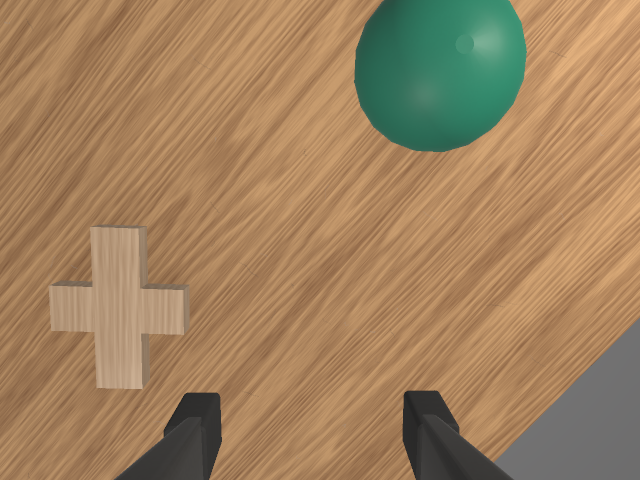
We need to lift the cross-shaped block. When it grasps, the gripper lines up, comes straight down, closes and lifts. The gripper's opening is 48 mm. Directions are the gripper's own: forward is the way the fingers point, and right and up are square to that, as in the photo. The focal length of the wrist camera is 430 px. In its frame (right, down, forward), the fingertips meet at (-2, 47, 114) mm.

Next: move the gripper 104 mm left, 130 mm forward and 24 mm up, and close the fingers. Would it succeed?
Yes

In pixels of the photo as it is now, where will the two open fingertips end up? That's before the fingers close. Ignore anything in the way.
(78, 248) and (166, 247)

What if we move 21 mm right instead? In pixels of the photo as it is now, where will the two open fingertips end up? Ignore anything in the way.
(299, 417) and (479, 415)

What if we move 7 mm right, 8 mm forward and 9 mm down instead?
(254, 431) and (421, 430)
